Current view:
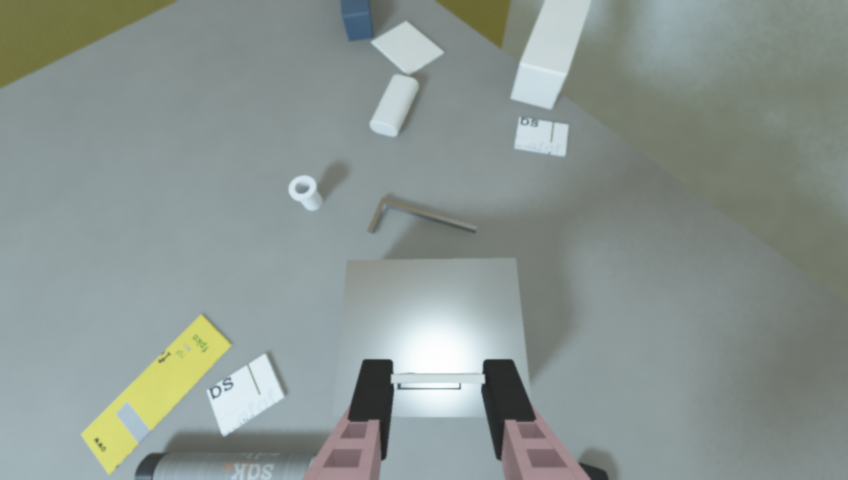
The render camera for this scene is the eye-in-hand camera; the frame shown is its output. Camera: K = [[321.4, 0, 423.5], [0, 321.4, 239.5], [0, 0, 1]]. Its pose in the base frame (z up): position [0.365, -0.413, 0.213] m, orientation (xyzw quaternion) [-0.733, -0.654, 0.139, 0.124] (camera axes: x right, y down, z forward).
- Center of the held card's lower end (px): (441, 375)
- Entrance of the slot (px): (429, 385)
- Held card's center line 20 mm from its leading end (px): (439, 377)
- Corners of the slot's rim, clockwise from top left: (397, 380), (460, 380), (461, 389), (397, 389)
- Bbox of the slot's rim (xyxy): [397, 380, 461, 389]
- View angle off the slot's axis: 3.3°
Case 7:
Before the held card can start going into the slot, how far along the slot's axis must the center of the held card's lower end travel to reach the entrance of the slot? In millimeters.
Unclear when looking along the axis: probably 12 to 27 mm. A side view would help.
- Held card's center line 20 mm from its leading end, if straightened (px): (442, 377)
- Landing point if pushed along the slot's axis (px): (441, 374)
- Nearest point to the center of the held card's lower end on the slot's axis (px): (427, 388)
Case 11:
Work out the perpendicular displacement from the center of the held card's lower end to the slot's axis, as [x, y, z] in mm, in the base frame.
[3.4, -5.3, 0.0]
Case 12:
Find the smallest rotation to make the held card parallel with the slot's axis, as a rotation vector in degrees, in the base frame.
[-3, 0, 0]
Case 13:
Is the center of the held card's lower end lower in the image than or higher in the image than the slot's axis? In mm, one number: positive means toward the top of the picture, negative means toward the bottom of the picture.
+4.0
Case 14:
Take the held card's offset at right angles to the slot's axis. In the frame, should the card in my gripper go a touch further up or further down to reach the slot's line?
down
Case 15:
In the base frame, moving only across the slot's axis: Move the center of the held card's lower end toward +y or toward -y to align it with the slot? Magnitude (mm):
5.3 mm -y
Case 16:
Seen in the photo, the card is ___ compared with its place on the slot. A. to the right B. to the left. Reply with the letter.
A
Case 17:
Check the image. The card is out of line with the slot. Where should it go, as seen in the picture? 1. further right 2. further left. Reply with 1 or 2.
2
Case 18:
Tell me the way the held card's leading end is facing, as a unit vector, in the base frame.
[0.01, 0.05, -1.00]
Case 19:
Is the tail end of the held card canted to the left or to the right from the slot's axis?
Left
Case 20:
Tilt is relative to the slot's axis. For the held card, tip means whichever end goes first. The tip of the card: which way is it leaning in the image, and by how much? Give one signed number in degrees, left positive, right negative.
-2.7°
